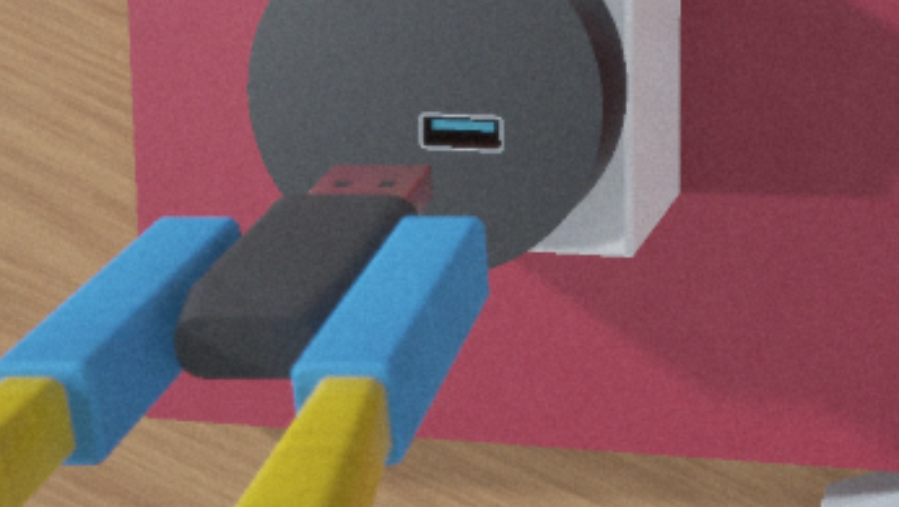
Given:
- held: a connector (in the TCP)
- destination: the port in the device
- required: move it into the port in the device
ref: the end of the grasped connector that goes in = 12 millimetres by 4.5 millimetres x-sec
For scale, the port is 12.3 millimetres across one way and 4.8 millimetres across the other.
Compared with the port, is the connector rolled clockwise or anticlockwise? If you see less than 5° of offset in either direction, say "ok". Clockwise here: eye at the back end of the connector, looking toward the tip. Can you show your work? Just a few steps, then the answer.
Across its tip, its midline runs from [335, 180] to [432, 180]
Matched to the port, that would run from [335, 179] to [432, 181]
So it's rolled about 1° anticlockwise
=> ok
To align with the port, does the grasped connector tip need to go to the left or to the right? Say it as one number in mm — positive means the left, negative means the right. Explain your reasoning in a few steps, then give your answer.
Tip at [384, 180], port at [461, 132]
Gap along the axis ≈ 35.0 mm
Pushed straight in, it lands at [489, 111]
Its miss has a component of 29.1 px to the right
Scale that way ≈ 6.42 px/mm
Offset = 29.1 / 6.42 = 4.5 mm
=> 4.5
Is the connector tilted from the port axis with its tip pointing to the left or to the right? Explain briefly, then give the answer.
Tip at [384, 180]
30 mm back along its center line: [279, 308]
If it were straight, that would be at [247, 269]
The difference has a component of 26.7 px to the right
At about 9.47 px/mm, that's 26.7 / 9.47 = 2.8 mm
Its back end leans asin(2.8 / 30) = 5° that way, so its tip points to the left
=> left
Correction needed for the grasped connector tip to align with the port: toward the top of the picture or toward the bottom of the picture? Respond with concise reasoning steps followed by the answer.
Tip at [384, 180], port at [461, 132]
Gap along the axis ≈ 35.0 mm
Pushed straight in, it lands at [489, 111]
Its miss has a component of 21.5 px toward the top of the picture
Scale that way ≈ 6.49 px/mm
Offset = 21.5 / 6.49 = 3.3 mm
=> down
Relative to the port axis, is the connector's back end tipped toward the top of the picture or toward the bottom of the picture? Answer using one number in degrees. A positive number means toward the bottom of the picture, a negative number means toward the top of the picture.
8
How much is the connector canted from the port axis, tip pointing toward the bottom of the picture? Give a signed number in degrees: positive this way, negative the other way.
-8
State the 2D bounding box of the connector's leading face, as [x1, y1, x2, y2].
[333, 163, 434, 197]
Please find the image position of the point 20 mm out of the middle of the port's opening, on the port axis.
[403, 170]
